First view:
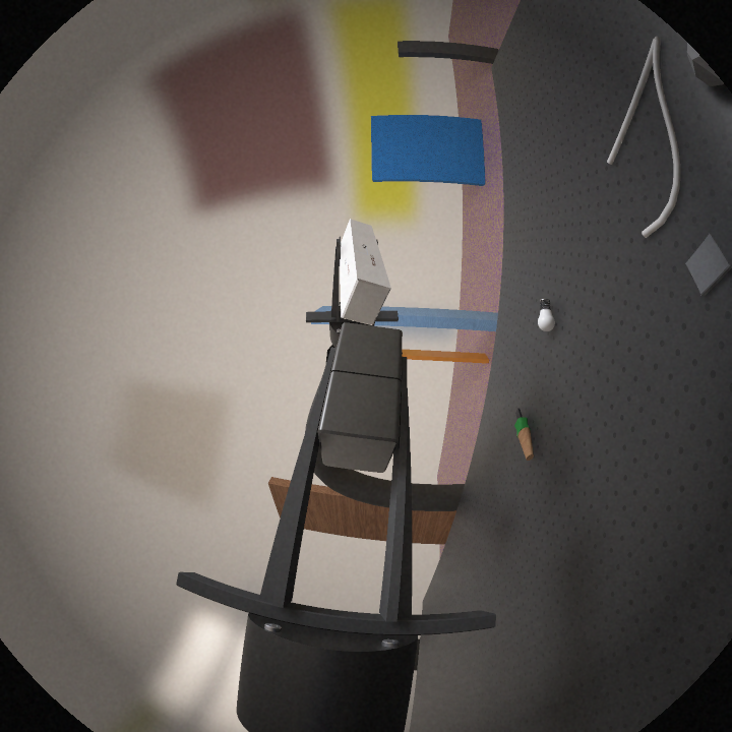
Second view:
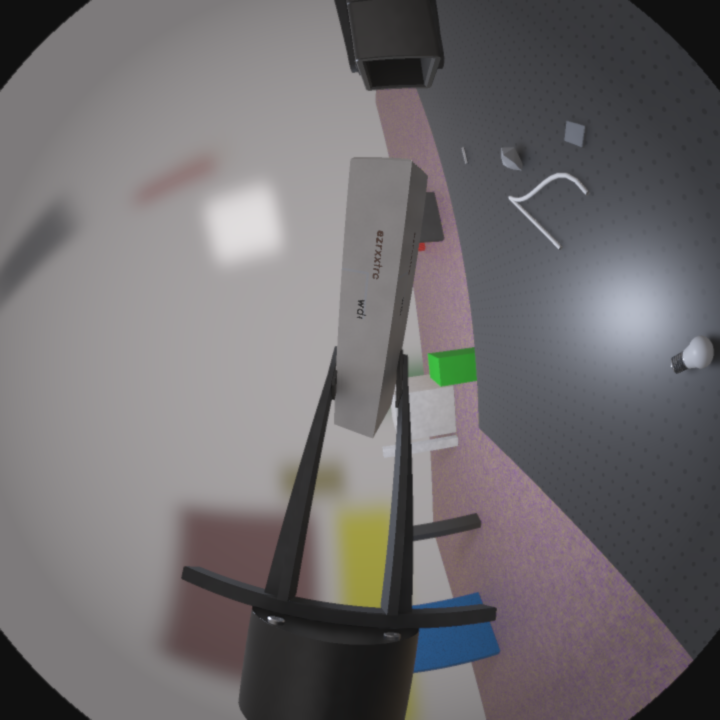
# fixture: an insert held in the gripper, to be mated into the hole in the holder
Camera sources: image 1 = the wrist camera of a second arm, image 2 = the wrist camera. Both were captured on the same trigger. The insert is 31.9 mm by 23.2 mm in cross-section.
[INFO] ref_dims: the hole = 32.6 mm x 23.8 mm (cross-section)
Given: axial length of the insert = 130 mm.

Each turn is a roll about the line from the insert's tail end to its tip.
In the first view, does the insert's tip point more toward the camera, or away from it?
toward
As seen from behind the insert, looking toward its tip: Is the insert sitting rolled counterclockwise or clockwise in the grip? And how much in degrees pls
counterclockwise, 18.0°
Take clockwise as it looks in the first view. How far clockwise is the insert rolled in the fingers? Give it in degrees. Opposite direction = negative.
+18.0
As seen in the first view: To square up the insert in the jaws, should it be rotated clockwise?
no
